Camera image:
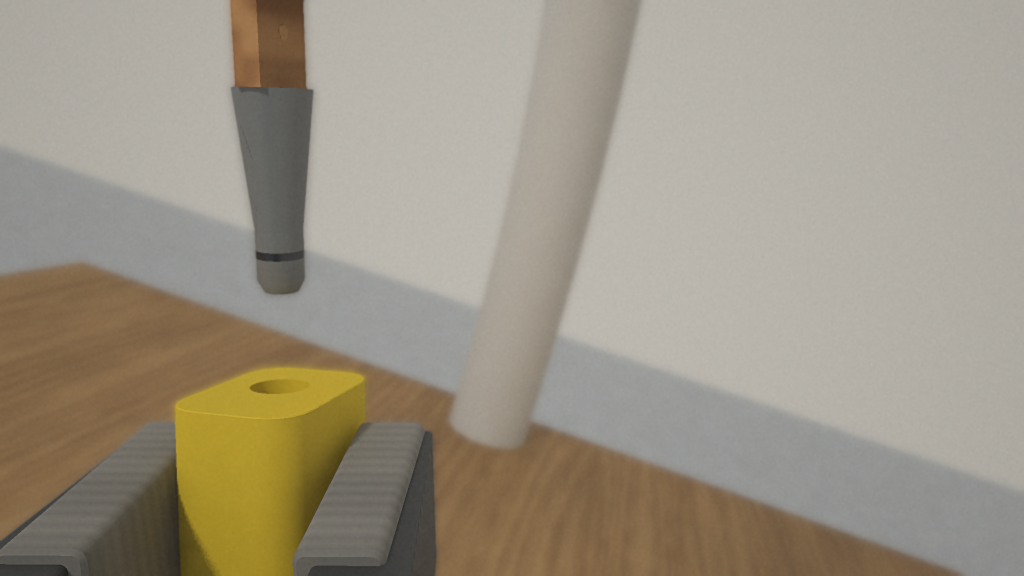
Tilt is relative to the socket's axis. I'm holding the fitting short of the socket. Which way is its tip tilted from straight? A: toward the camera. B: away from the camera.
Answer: B

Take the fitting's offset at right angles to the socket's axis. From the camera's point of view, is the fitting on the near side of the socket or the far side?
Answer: The far side.

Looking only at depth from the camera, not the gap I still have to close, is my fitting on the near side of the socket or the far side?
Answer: It's on the far side.

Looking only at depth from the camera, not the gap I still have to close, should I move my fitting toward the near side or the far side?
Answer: Toward the near side.

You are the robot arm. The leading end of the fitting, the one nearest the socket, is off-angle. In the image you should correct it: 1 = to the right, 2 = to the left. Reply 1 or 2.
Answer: 2

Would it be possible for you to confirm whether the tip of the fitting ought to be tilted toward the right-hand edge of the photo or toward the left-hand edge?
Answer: It ought to be tilted toward the left-hand edge.
